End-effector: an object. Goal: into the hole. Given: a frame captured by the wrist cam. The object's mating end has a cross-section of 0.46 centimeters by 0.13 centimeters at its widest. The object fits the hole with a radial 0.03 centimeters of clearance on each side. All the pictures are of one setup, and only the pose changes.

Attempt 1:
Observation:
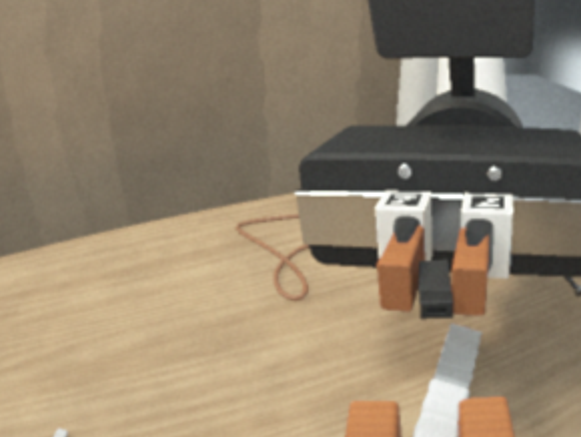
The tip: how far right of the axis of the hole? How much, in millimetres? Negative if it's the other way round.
7
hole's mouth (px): [436, 311]

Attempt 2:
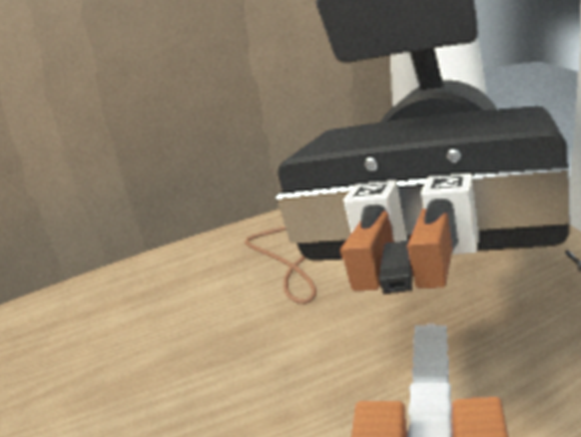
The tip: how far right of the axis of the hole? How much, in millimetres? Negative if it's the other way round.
10
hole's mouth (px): [396, 285]

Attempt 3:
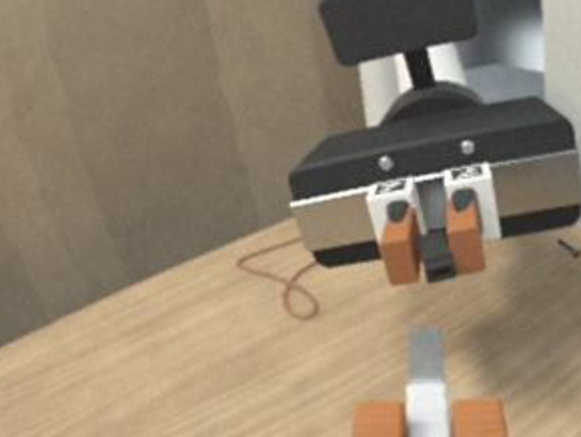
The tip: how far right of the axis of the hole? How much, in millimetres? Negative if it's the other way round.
-9
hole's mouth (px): [440, 273]

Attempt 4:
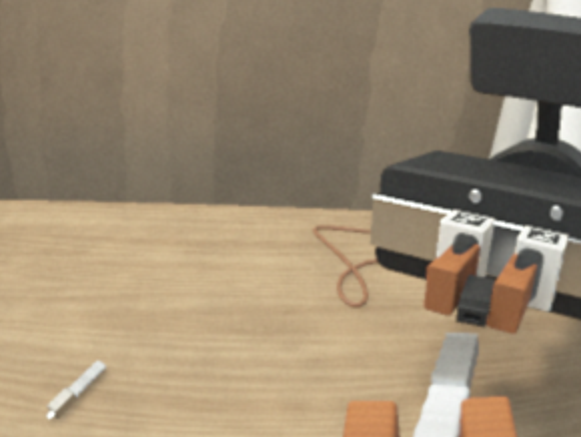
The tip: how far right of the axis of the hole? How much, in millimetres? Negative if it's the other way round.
0
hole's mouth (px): [471, 317]

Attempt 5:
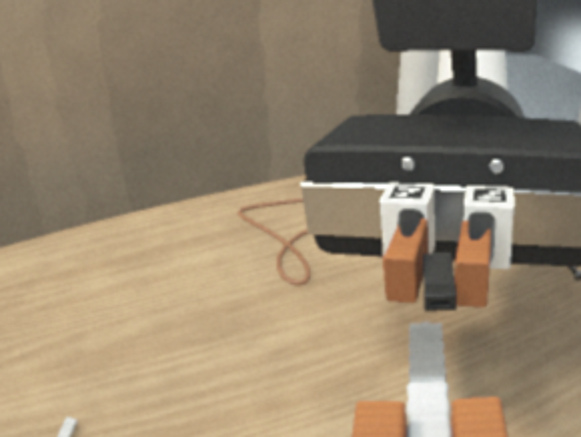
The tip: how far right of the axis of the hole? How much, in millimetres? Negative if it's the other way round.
-4
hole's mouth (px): [440, 303]

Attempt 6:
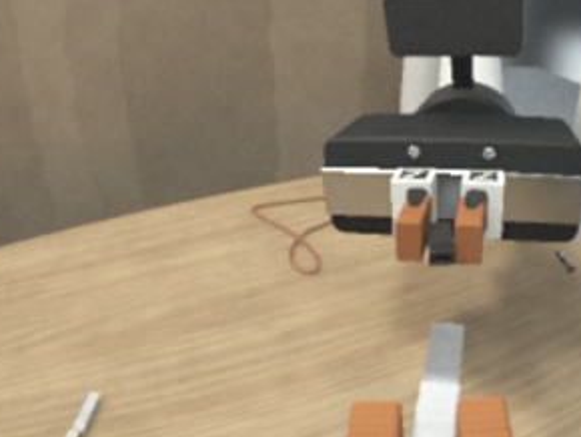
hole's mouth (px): [442, 258]
